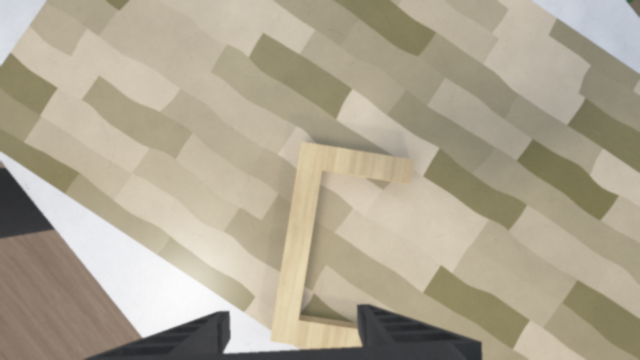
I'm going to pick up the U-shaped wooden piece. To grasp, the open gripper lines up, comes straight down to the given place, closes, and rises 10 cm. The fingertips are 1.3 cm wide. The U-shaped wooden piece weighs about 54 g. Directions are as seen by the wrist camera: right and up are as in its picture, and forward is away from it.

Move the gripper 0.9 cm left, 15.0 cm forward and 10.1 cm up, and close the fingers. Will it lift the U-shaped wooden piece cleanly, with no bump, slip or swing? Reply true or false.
false
